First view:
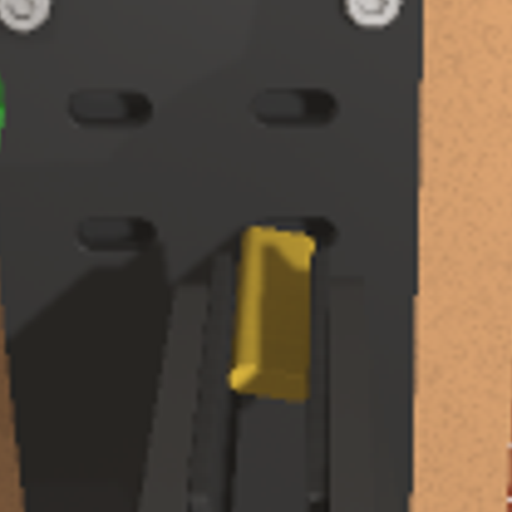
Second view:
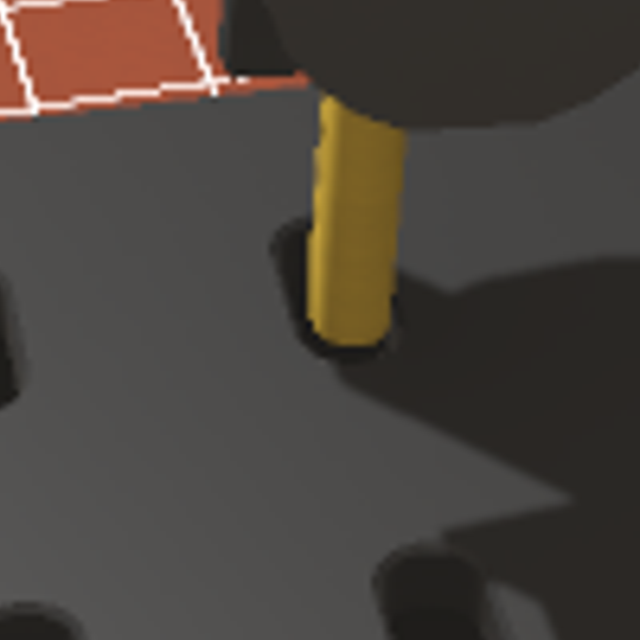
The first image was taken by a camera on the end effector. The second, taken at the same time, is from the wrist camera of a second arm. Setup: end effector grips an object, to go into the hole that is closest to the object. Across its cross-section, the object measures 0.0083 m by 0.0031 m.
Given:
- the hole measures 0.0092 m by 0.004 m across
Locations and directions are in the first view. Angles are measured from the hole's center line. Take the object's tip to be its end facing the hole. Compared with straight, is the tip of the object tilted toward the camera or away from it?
The tip is tilted 4° toward the camera.
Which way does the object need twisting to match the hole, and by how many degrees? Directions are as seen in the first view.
Counterclockwise, 11°
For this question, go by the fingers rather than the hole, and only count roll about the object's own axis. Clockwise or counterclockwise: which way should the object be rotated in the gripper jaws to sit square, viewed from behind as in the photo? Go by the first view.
Counterclockwise
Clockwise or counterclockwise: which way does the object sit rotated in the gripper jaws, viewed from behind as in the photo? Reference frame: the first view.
Clockwise
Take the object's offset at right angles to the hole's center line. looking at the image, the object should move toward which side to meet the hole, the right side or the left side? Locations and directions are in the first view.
the right side
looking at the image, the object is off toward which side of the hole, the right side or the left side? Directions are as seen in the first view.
the left side
